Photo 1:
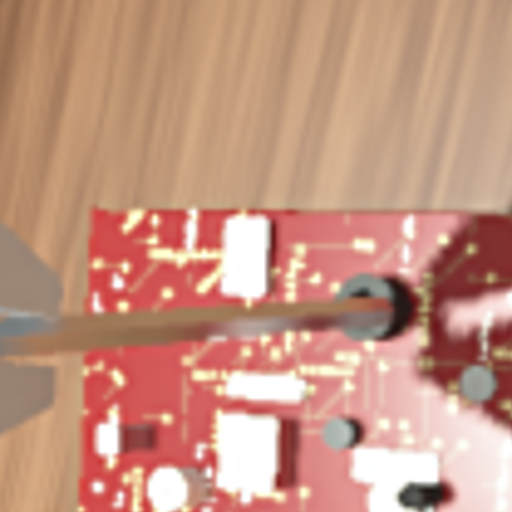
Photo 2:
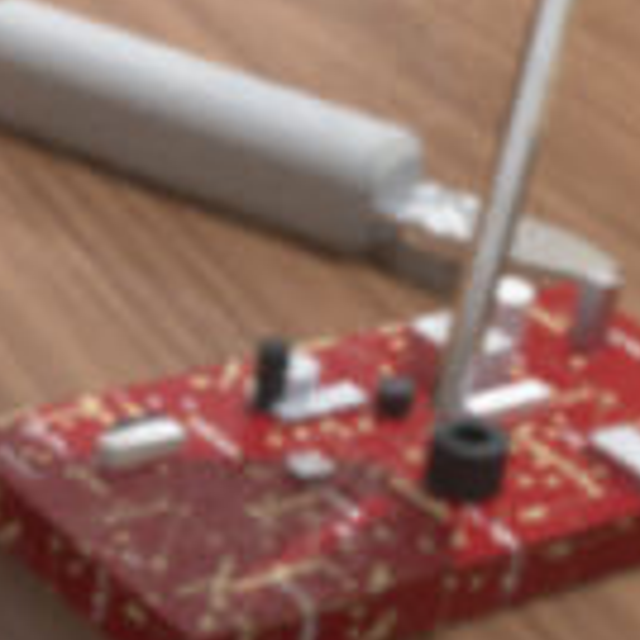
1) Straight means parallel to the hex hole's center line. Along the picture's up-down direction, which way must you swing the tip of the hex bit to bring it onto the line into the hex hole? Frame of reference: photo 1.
Downward

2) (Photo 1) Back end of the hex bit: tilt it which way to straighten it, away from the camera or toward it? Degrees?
Toward the camera, 10°

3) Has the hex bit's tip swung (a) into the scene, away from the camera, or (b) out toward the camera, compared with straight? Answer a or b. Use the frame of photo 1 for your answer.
b

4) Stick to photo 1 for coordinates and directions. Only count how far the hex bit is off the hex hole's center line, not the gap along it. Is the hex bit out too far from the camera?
No

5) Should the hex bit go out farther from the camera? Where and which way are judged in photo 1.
Yes

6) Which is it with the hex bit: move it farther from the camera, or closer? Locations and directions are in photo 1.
Move it farther from the camera, 3.7 mm.
